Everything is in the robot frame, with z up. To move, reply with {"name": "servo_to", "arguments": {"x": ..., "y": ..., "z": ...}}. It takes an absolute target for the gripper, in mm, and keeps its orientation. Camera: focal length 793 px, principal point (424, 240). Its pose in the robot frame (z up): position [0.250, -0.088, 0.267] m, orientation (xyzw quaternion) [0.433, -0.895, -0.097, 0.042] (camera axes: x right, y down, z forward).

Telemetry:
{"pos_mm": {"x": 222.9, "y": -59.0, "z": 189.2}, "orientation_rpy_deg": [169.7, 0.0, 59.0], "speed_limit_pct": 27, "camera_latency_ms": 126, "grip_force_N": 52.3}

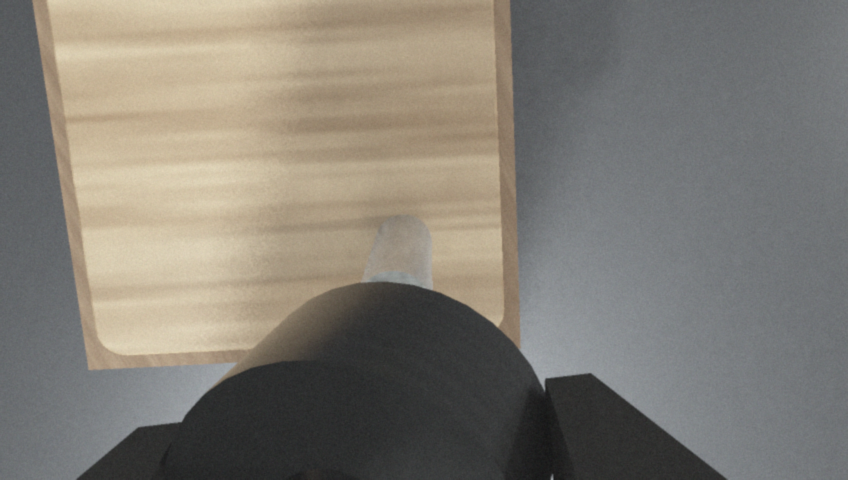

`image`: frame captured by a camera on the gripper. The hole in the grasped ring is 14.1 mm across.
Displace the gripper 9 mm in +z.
{"name": "servo_to", "arguments": {"x": 222.9, "y": -59.0, "z": 198.2}}
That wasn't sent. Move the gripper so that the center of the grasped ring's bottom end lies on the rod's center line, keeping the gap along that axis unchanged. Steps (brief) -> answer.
Now at {"x": 222.9, "y": -59.0, "z": 189.2}
Move by {"x": 1.3, "y": 2.4, "z": 0.0}
x: 222.9 + 1.3 = 224.2
y: -59.0 + 2.4 = -56.6
z: 189.2 + 0.0 = 189.2
=> {"name": "servo_to", "arguments": {"x": 224.2, "y": -56.6, "z": 189.2}}
